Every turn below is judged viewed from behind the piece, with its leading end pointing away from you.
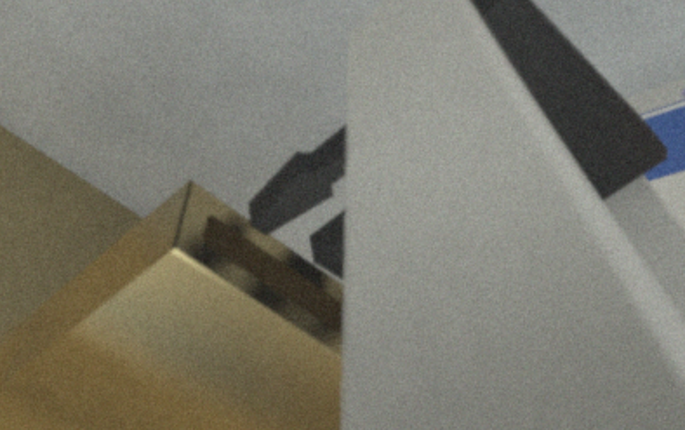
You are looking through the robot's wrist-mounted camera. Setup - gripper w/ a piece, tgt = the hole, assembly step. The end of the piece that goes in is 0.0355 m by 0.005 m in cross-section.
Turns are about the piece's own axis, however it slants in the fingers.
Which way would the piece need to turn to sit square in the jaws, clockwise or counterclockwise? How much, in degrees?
8° clockwise
